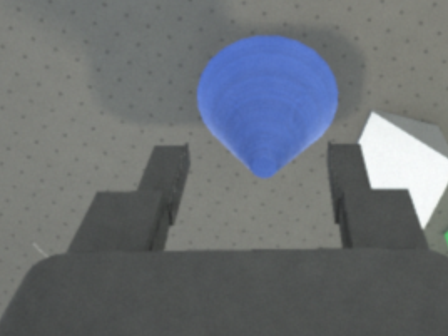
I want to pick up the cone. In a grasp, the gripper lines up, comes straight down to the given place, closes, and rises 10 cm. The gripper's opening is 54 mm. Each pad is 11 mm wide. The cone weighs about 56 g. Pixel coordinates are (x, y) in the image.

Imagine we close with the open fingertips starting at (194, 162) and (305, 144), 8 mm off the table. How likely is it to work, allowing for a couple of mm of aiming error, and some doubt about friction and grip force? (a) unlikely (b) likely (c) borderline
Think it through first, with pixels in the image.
Way in: a finger hits the cone at (304, 148).
Answer: a
